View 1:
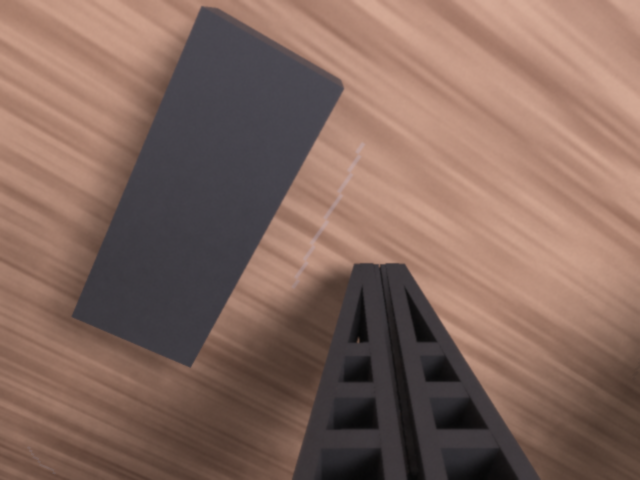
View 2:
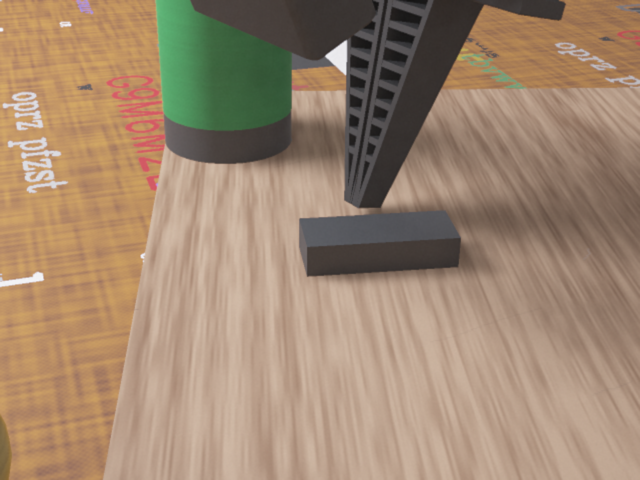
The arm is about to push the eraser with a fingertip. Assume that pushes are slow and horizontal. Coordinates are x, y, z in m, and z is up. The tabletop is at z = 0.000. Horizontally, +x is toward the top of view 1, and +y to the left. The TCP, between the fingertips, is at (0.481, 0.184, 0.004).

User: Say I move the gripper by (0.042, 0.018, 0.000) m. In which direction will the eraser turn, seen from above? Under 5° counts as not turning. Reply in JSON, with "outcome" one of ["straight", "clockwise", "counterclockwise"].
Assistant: {"outcome": "counterclockwise"}
